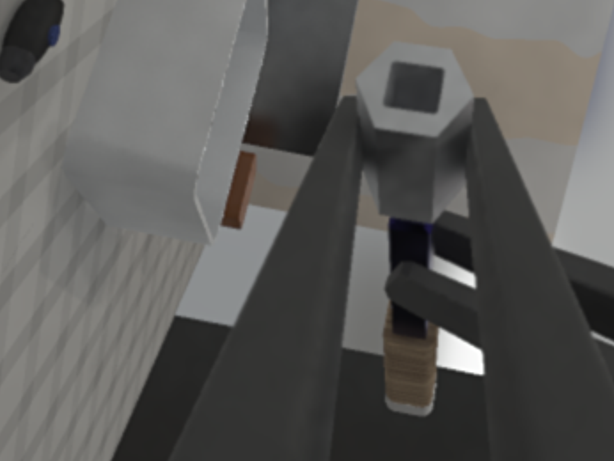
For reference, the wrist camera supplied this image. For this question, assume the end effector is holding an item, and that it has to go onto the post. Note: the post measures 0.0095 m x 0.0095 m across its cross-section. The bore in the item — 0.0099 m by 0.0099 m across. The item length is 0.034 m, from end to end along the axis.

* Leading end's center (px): (413,177)
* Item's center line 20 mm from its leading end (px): (413,127)
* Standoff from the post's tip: 13.9 mm
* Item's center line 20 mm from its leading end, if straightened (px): (413,127)
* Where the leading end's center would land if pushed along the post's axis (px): (413,208)
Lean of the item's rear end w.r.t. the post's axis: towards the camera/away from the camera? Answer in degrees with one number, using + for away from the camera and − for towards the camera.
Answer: 0.0
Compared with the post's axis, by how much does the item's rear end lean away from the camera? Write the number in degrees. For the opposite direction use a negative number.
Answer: 0.0
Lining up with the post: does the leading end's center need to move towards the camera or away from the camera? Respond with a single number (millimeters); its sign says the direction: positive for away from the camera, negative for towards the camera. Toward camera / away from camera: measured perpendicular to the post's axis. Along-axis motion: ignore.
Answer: 0.1
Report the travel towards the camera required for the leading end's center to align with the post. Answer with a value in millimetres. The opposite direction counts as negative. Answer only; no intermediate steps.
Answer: -0.1
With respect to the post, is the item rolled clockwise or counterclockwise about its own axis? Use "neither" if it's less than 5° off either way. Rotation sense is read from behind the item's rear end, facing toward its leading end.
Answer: neither
